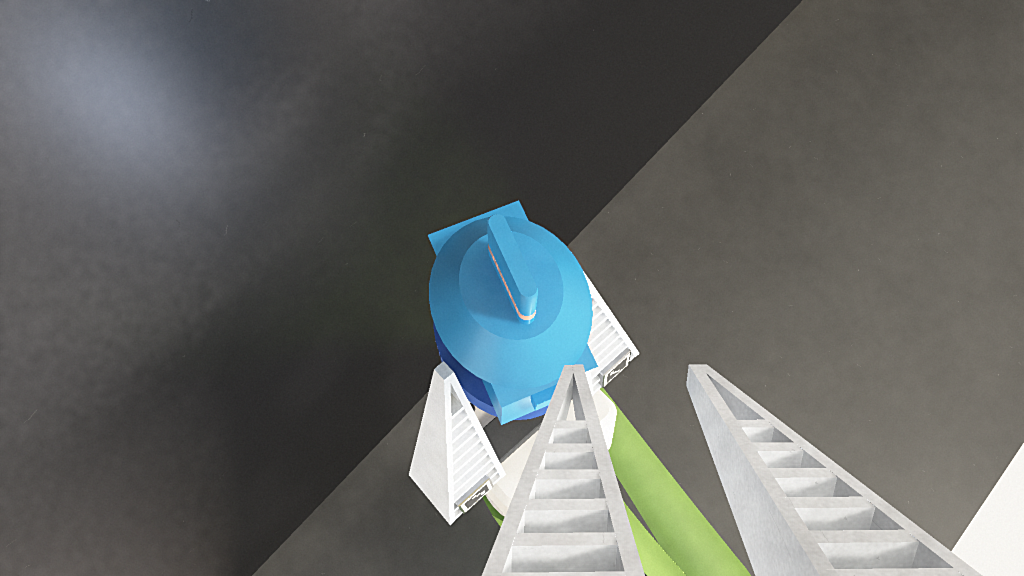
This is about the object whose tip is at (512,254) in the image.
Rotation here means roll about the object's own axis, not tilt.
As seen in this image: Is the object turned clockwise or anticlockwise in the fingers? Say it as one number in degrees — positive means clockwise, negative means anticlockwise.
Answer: 18

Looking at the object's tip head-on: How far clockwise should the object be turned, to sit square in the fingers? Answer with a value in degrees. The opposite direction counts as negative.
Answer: -18

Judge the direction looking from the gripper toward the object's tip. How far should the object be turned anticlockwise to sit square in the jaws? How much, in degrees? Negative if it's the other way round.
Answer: -18
